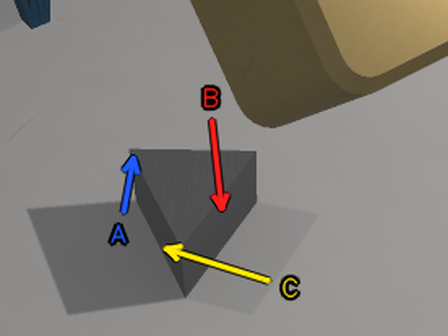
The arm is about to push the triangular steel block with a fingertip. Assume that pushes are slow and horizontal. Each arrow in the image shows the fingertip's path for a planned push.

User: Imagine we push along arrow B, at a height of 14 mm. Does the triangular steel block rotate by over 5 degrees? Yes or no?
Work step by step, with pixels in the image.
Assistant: The push goes from [212, 120] to [221, 208].
In the image, it goes mostly down.
The center of mass is at [190, 206].
The push's line passes right of the center of mass.
Pushing down, right of the center of mass, turns it clockwise.
Answer: Yes
